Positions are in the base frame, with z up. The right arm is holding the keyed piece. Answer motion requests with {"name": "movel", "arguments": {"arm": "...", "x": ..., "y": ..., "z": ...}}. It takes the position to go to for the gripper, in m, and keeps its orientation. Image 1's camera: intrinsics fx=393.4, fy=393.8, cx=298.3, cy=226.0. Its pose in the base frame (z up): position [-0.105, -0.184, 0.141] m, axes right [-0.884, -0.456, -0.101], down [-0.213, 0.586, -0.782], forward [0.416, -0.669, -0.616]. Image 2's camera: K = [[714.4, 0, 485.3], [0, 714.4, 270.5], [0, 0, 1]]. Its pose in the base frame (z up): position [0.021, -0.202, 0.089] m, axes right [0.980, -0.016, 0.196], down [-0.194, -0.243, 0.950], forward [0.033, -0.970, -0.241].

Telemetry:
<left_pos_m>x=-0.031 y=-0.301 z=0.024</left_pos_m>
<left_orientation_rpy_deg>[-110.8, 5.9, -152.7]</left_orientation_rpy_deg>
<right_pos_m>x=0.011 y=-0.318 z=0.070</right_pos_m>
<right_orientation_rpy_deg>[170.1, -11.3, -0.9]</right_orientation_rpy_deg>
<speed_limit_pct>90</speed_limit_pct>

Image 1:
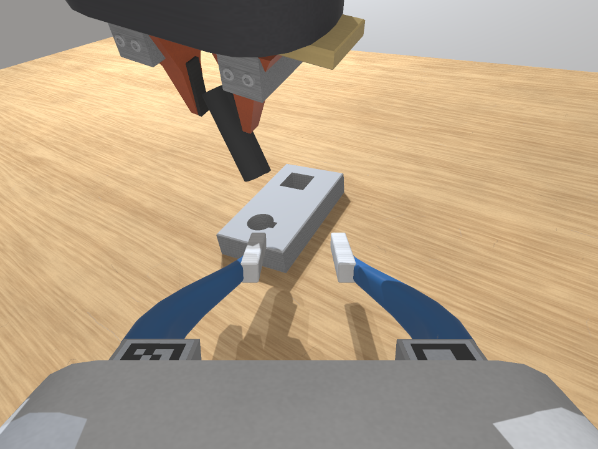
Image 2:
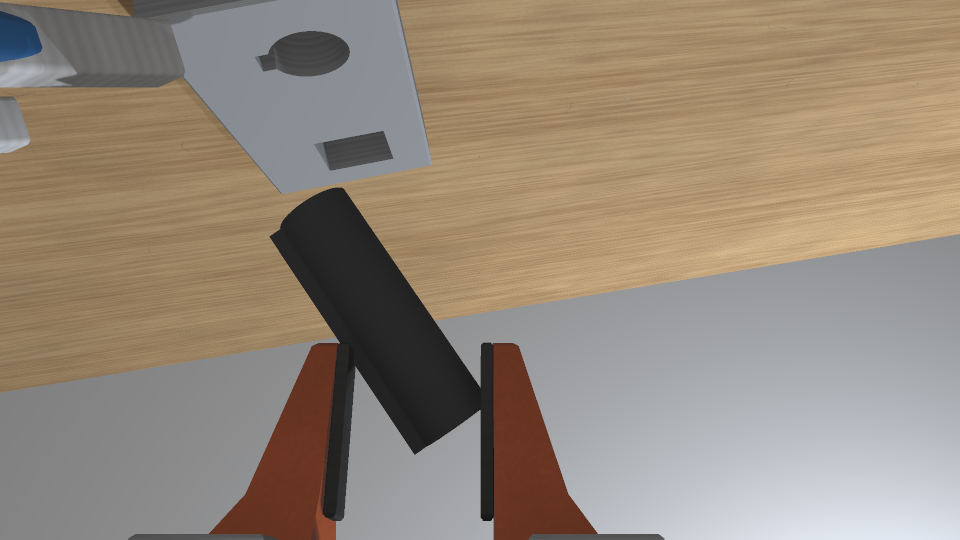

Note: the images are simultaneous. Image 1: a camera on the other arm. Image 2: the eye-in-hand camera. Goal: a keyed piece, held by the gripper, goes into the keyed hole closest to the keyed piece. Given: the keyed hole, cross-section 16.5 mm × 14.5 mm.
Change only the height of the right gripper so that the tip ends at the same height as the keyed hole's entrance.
{"name": "movel", "arguments": {"arm": "right", "x": 0.011, "y": -0.318, "z": 0.040}}
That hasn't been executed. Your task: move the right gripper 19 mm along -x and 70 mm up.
{"name": "movel", "arguments": {"arm": "right", "x": -0.008, "y": -0.318, "z": 0.140}}
